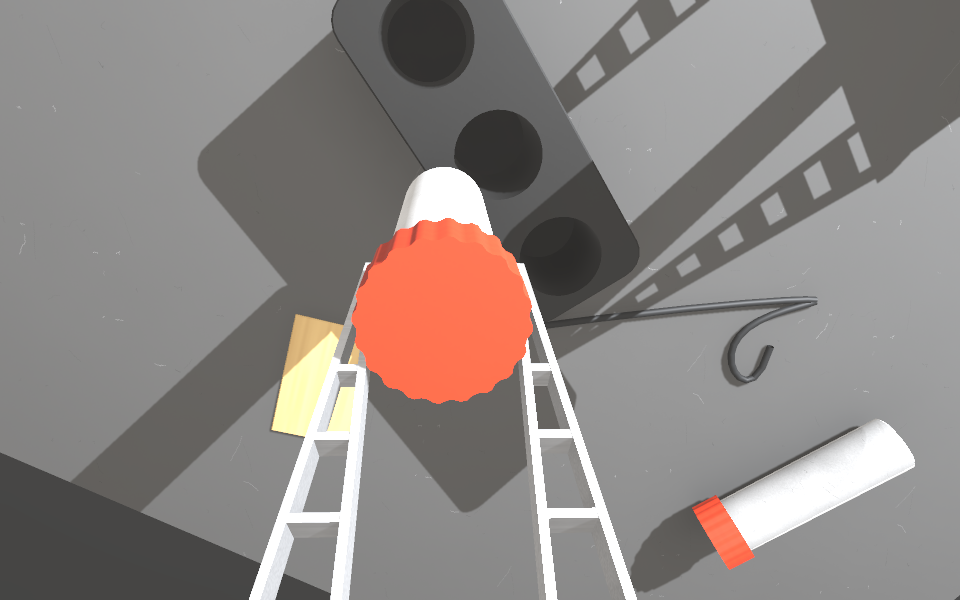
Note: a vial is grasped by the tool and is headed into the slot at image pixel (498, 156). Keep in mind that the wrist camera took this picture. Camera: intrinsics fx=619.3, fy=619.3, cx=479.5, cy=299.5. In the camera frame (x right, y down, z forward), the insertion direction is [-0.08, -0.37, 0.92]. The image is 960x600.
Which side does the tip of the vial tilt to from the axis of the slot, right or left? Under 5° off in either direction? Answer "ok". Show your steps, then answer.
Tip at [444, 206]
50 mm back along its center line: [443, 245]
If it were straight, that would be at [448, 249]
The difference has a component of 4.6 px left
At about 3.68 px/mm, that's 4.6 / 3.68 = 1.2 mm
Its rear end leans asin(1.2 / 50) = 1° that way, so its tip points right
=> ok
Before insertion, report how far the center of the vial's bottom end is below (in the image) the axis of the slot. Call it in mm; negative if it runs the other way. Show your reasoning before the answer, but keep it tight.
Tip at [444, 206], slot at [498, 156]
Gap along the axis ≈ 0.6 mm
Pushed straight in, it lands at [444, 206]
Its miss has a component of 49.2 px down in the image
Scale that way ≈ 2.91 px/mm
Offset = 49.2 / 2.91 = 16.9 mm
=> 16.9
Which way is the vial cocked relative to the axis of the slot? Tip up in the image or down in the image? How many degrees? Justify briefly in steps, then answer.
Tip at [444, 206]
50 mm back along its center line: [443, 245]
If it were straight, that would be at [448, 249]
The difference has a component of 3.9 px up in the image
At about 3.53 px/mm, that's 3.9 / 3.53 = 1.1 mm
Its rear end leans asin(1.1 / 50) = 1° that way, so its tip points down in the image
=> down, 1°
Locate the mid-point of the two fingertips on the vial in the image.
[445, 270]
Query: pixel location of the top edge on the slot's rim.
[499, 109]
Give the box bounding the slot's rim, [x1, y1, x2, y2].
[454, 109, 542, 199]
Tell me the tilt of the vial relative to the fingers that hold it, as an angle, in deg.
28°
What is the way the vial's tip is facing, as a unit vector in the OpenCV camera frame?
[-0.05, -0.35, 0.93]
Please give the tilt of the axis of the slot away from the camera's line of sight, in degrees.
11°
